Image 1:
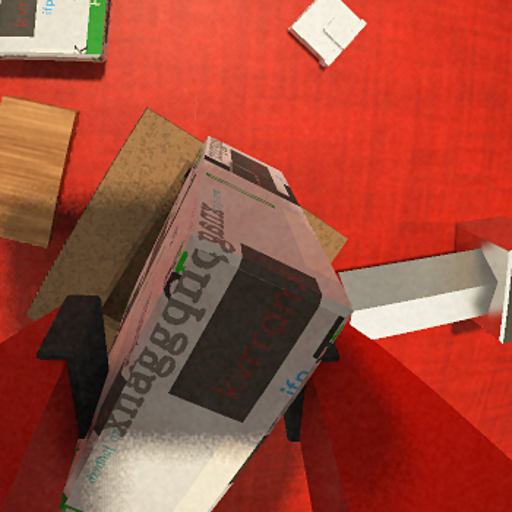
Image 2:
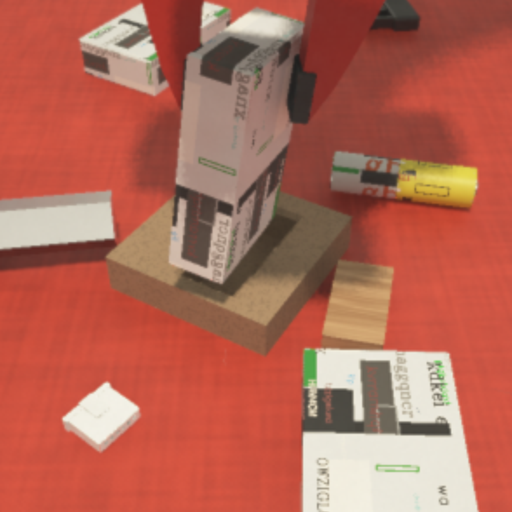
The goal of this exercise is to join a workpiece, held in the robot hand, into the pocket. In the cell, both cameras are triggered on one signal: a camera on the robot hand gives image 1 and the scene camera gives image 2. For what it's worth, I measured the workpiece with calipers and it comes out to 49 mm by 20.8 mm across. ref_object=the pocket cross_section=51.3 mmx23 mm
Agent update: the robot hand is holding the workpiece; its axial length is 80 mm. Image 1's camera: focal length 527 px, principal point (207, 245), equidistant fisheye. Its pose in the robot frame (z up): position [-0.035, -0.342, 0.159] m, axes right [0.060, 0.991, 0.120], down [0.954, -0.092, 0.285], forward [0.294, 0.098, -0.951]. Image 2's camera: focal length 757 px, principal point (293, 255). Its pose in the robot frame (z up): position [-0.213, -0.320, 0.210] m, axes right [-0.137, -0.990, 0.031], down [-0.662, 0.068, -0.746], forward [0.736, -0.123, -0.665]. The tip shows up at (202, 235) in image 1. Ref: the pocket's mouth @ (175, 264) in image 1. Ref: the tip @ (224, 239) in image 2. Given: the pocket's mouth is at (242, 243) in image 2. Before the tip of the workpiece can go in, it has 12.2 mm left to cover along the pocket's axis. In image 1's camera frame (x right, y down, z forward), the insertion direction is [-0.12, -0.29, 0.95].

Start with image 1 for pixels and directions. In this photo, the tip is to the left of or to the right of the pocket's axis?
Right

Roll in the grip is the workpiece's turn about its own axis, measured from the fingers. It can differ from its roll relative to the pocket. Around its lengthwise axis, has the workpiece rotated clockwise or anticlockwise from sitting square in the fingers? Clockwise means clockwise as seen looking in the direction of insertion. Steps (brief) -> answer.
Across its tip, its midline runs from (170, 219) to (234, 249)
Square in the fingers, that would run from (167, 234) to (238, 235)
So it's rolled about 26° clockwise
=> Clockwise

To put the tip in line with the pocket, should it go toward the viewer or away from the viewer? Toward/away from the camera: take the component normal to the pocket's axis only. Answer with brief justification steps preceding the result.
Image 1: tip at (202, 235), pocket at (175, 264)
Image 2: tip at (224, 239), pocket at (242, 243)
Let g be the gap along the axis, d the offset away from image 1's camera, and s the offset to the right in image 1
s ≈ 9.5 mm
In image 1 it looks -6.2 mm out along the axis: 0.32 g + 0.94 d - 0.09 s = -6.2
In image 2 it looks 1.4 mm out along the axis: 0.76 g + 0.63 d - 0.18 s = 1.4
Solving: g = 12.3 mm, d = -9.9 mm
=> Away

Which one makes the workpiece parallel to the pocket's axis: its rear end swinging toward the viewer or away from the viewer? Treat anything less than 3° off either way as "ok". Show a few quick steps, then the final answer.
Tip at (202, 235)
50 mm back along its center line: (193, 324)
If it were straight, that would be at (234, 310)
The difference has a component of 3.4 px away from the viewer
At about 5.1 px/mm, that's 3.4 / 5.1 = 0.7 mm
Its rear end leans asin(0.7 / 50) = 1° that way, so its tip points toward the viewer
=> ok

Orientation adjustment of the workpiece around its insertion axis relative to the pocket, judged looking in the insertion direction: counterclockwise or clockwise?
clockwise

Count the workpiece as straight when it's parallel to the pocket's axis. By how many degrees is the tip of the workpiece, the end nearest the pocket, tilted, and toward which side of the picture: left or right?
9° to the right
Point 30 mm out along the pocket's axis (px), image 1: (183, 303)
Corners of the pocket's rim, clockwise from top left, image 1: (189, 169), (256, 211), (163, 348), (98, 314)
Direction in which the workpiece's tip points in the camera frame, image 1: [0.02, -0.34, 0.94]
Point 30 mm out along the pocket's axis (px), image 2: (241, 182)
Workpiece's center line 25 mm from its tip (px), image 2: (232, 184)
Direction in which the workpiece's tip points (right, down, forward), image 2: [-0.17, 0.78, 0.61]
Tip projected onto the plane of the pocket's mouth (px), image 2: (225, 263)
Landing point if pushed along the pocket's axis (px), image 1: (198, 223)

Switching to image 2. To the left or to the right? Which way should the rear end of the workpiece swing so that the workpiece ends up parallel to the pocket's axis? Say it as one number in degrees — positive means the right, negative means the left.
-8

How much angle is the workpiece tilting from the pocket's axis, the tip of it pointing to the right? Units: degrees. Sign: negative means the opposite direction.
-8

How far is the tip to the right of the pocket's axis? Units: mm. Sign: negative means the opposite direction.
-6.7

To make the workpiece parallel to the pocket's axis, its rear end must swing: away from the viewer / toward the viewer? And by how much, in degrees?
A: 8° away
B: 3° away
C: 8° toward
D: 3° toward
D
